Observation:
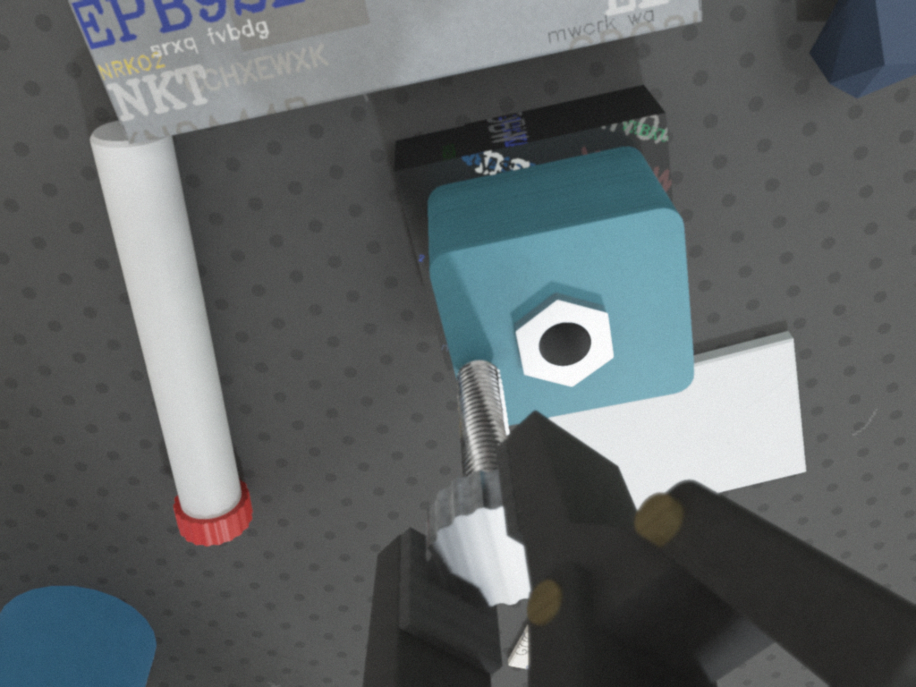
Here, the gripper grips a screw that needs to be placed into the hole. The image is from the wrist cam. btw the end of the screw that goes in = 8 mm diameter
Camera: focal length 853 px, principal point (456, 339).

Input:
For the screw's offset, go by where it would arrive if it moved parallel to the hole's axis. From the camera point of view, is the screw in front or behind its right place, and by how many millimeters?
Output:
Behind, 3.5 mm

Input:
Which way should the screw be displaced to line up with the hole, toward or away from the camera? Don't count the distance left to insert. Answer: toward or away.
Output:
toward

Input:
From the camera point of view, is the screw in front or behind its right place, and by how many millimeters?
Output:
Behind, 3.5 mm

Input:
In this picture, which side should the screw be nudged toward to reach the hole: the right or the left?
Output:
It should be nudged toward the right.

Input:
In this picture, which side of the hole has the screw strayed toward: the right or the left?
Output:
It has strayed toward the left.
